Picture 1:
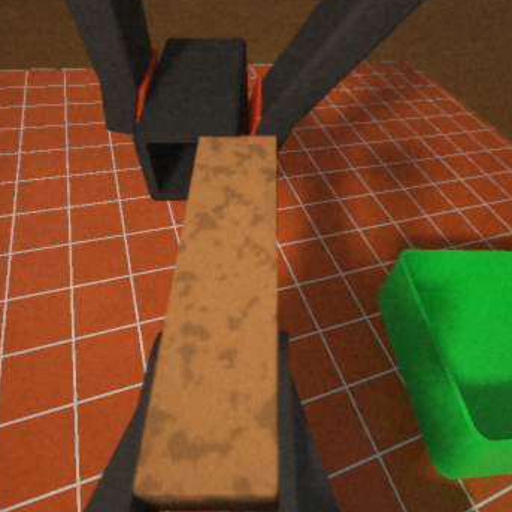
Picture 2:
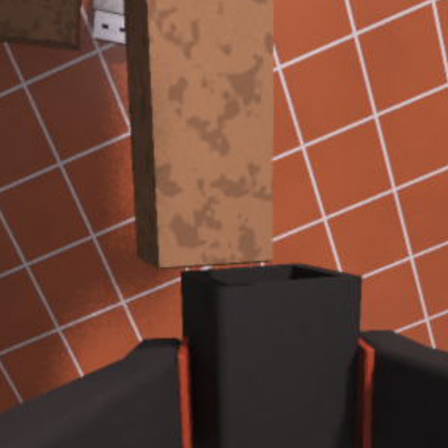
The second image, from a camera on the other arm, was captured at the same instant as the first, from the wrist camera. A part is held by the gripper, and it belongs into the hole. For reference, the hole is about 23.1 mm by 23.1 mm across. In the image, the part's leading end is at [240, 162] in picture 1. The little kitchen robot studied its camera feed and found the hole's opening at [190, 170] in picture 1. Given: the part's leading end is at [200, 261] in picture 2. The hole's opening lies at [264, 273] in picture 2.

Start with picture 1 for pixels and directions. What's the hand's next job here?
Shift the part 14.3 mm to the left and 10.8 mm away from the viewer. Then push it straight in.

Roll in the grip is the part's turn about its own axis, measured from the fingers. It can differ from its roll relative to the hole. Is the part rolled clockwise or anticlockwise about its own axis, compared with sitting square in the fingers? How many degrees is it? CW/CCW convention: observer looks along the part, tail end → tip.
anticlockwise, 1°

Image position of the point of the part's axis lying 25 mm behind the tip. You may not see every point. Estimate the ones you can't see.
[234, 234]

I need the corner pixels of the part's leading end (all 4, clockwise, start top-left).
[201, 136], [274, 136], [275, 184], [210, 185]

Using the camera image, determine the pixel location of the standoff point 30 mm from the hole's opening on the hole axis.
[174, 254]

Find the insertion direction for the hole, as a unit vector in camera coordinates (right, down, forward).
[0.00, -0.70, 0.71]

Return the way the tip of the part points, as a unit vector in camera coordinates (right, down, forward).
[0.00, -0.70, 0.71]

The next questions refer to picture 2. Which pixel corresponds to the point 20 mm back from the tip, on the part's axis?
[197, 150]

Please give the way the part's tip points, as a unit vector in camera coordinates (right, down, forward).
[0.04, 0.96, 0.26]

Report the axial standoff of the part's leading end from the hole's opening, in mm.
4.4 mm

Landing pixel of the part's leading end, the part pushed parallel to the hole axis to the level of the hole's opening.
[201, 283]

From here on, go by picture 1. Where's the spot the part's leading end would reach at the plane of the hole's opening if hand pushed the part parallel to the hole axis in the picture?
[241, 151]
